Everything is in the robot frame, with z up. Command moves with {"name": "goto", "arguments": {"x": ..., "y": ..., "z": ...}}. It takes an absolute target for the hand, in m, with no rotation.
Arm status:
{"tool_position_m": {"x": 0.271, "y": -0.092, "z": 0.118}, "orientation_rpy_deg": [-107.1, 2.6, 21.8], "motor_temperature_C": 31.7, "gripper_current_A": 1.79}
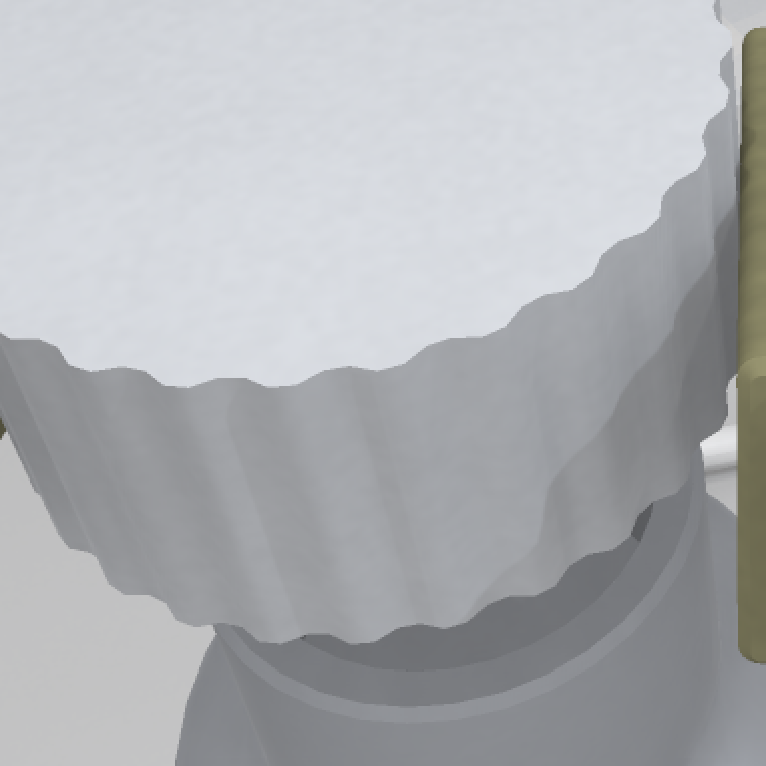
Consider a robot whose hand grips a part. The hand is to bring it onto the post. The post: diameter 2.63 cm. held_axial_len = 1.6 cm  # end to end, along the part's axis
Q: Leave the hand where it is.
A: {"name": "goto", "arguments": {"x": 0.271, "y": -0.092, "z": 0.118}}
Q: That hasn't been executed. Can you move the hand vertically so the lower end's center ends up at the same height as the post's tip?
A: {"name": "goto", "arguments": {"x": 0.271, "y": -0.092, "z": 0.105}}
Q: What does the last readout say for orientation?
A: [-107.1, 2.6, 21.8]
